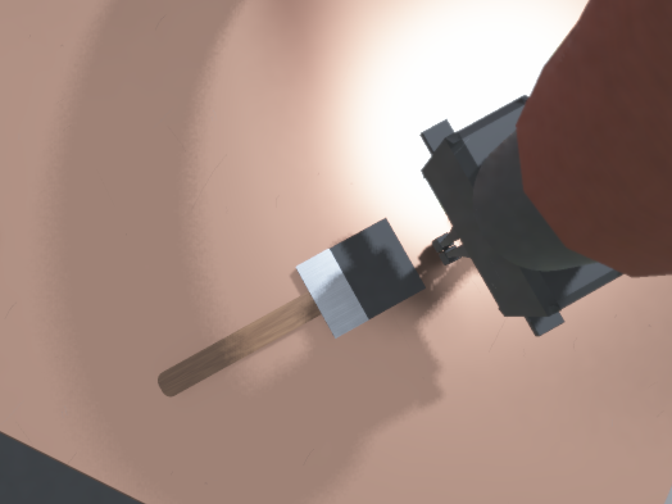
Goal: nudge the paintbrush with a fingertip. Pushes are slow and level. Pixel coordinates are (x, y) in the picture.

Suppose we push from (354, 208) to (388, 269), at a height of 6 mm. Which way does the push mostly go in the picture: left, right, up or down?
down

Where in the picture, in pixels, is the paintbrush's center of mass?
(314, 303)

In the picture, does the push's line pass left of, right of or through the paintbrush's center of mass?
Right of it

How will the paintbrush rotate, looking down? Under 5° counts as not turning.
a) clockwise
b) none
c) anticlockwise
a
